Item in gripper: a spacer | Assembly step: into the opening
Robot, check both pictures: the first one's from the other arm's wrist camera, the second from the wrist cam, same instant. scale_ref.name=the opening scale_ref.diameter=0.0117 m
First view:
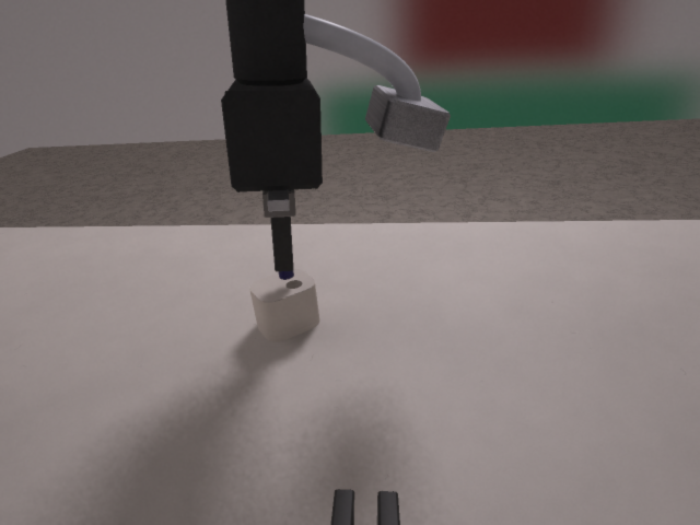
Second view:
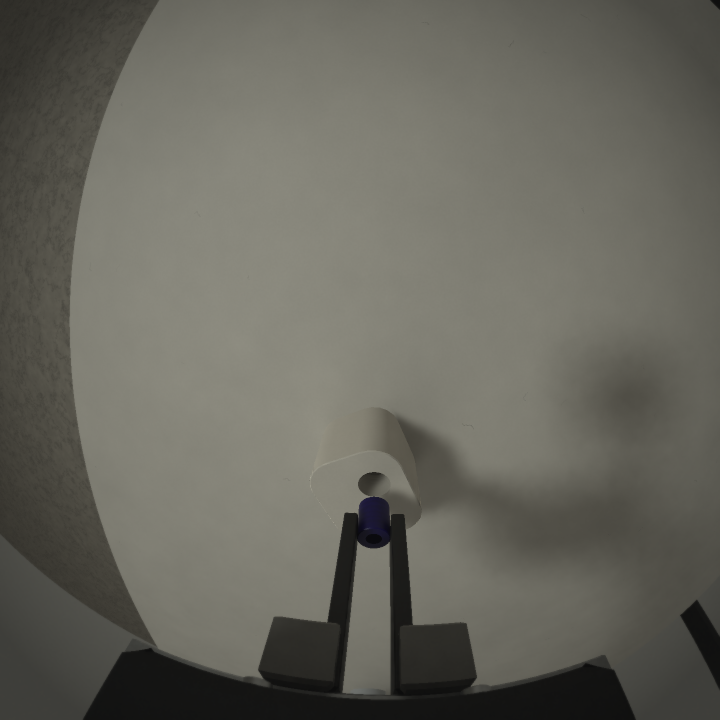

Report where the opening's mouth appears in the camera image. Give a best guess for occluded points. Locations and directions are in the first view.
(294, 284)

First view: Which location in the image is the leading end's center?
(286, 275)

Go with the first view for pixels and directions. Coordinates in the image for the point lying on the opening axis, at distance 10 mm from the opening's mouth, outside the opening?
(292, 272)

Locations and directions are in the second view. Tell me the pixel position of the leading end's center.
(374, 507)

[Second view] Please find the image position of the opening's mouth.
(374, 484)

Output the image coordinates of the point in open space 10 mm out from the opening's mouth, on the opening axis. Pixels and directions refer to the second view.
(373, 503)

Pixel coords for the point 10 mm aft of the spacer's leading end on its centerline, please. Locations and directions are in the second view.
(373, 528)

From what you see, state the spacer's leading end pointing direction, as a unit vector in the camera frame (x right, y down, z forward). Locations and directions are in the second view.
[0.03, -0.32, 0.95]

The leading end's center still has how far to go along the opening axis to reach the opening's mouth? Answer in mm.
7.7 mm

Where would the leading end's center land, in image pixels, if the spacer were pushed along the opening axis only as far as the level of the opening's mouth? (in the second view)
(374, 493)

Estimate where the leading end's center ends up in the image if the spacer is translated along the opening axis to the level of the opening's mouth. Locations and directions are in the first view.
(288, 285)

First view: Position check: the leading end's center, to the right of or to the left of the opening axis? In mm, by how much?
4.1 mm left

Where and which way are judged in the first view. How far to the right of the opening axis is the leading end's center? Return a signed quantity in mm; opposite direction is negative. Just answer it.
-4.1
